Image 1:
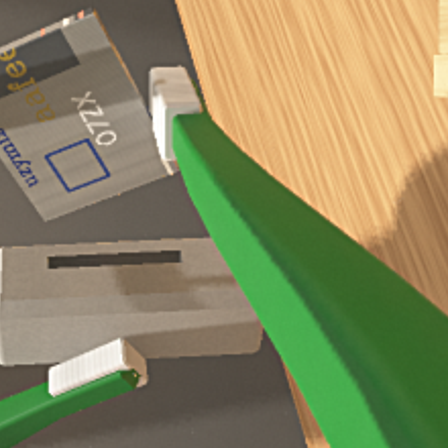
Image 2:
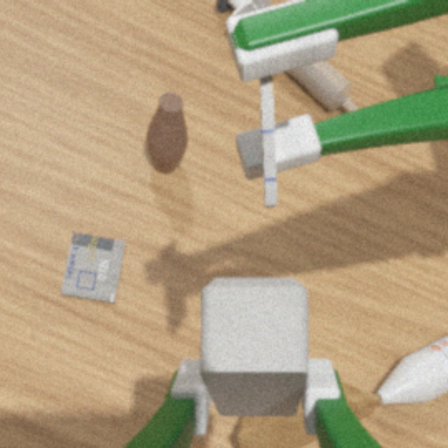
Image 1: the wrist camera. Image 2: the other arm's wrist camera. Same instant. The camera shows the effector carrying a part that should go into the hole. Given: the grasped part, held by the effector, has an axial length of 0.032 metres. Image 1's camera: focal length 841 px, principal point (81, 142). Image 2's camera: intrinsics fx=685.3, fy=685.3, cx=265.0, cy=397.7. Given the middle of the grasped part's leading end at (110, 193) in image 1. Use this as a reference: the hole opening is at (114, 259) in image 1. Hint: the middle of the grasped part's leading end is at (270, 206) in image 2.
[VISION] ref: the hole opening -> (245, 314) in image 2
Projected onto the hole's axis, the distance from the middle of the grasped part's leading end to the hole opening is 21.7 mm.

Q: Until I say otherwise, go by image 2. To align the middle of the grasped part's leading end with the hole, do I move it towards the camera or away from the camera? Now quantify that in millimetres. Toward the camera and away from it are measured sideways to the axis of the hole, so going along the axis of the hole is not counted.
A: 1.0 mm away
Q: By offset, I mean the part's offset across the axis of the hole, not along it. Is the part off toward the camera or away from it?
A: toward
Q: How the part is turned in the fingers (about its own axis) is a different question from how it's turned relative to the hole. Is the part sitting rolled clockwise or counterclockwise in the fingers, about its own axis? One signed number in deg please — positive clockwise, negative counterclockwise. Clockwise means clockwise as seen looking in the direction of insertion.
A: 1
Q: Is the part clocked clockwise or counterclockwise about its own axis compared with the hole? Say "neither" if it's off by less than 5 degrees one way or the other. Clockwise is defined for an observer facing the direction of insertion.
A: neither
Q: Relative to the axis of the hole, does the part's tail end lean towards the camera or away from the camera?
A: Towards
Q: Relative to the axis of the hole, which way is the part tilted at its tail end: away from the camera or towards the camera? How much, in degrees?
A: 24 degrees towards
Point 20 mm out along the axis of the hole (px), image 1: (114, 180)
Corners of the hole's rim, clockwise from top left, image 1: (47, 256), (180, 250), (182, 262), (47, 268)
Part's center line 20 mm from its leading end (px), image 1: (55, 104)
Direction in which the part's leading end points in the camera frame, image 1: [0.44, 0.70, 0.56]
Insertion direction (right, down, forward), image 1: [0.03, 0.76, 0.65]
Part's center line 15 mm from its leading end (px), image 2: (267, 125)
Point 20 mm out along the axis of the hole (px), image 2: (245, 216)
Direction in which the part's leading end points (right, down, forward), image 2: [0.04, 0.97, 0.25]
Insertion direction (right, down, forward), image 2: [0.00, 0.99, -0.17]
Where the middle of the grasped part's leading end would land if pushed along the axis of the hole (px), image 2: (270, 313)
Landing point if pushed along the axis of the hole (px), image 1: (111, 280)
